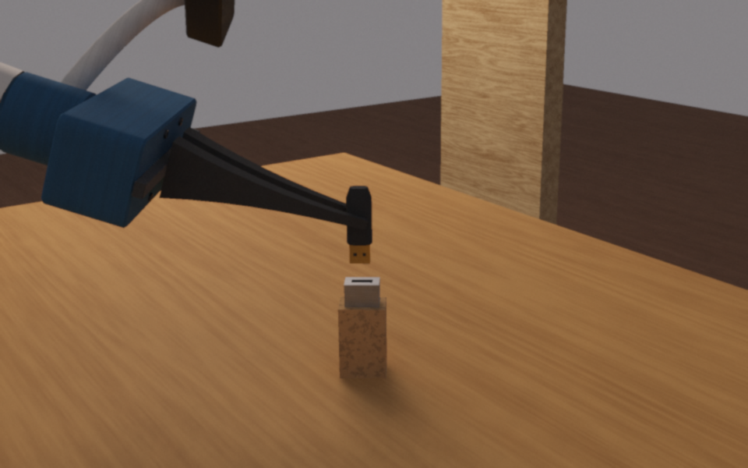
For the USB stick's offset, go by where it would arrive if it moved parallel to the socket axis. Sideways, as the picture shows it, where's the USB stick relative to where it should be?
Too far left

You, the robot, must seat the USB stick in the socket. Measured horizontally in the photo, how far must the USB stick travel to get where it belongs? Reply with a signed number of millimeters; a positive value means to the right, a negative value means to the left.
+1.0 mm

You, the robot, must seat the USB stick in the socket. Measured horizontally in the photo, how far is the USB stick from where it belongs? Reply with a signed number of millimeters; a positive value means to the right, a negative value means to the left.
-1.0 mm
